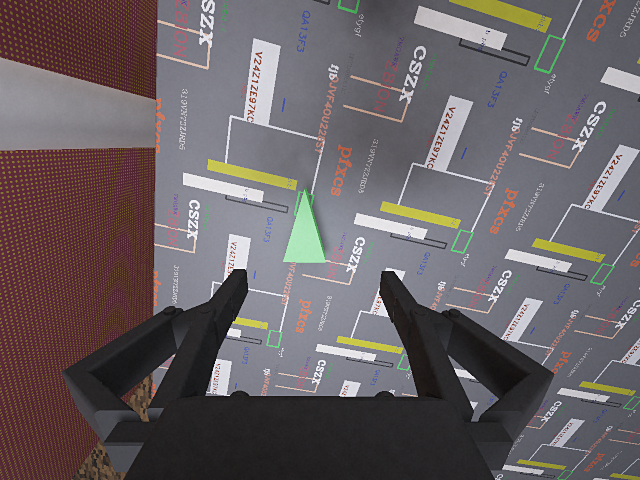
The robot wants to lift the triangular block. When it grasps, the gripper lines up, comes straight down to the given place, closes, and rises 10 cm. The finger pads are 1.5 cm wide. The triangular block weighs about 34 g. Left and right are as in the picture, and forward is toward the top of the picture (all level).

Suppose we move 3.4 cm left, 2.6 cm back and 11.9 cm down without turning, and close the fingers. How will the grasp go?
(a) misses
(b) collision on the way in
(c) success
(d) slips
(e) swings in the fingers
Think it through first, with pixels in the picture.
Open fingertips: (246, 245) and (320, 246)
Their height above the table: 0.6 cm
Way in: a finger hits the triangular block at (321, 247).
Answer: b

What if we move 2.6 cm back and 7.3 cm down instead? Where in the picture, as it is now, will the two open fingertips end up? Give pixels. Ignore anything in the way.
(270, 264) and (358, 265)

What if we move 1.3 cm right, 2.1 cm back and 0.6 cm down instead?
(273, 304) and (395, 305)

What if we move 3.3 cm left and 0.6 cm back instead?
(192, 289) and (324, 291)

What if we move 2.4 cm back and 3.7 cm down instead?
(262, 283) and (365, 284)
